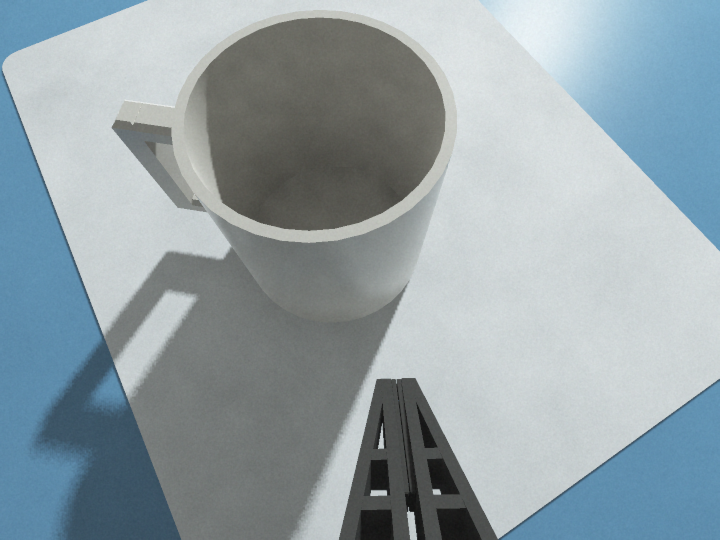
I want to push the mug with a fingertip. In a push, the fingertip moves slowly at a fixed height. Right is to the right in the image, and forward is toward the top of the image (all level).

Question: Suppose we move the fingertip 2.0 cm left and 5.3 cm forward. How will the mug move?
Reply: It slides along with almost no turn.
